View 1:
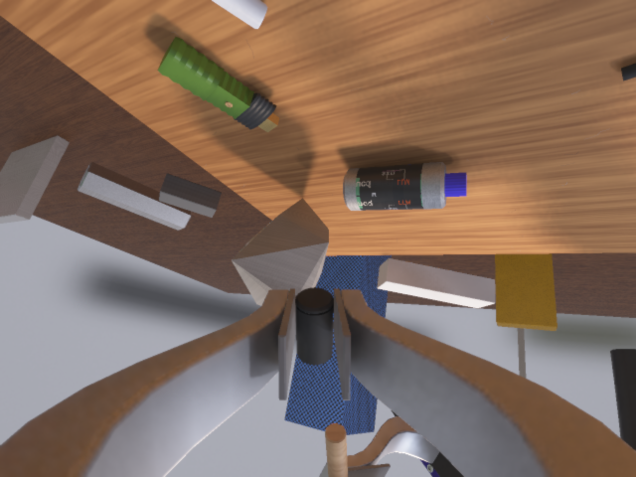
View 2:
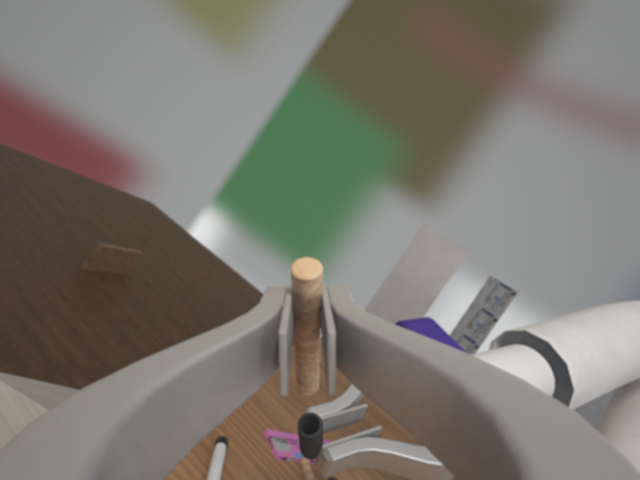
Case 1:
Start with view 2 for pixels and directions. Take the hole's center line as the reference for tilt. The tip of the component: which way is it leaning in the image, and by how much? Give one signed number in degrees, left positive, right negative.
2°
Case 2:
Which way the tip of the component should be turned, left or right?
It should be turned to the right.
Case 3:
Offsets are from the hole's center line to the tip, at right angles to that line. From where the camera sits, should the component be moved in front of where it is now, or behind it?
behind
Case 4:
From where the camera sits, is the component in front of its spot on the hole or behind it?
in front
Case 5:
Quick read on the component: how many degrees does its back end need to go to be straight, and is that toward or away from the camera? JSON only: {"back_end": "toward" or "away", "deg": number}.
{"back_end": "away", "deg": 3}
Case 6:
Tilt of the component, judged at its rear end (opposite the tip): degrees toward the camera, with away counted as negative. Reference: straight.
3°
